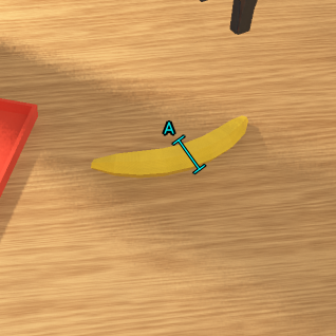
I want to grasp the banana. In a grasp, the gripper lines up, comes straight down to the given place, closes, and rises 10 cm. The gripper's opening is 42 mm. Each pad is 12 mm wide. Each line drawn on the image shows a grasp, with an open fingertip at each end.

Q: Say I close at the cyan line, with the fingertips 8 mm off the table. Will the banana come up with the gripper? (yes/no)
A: yes
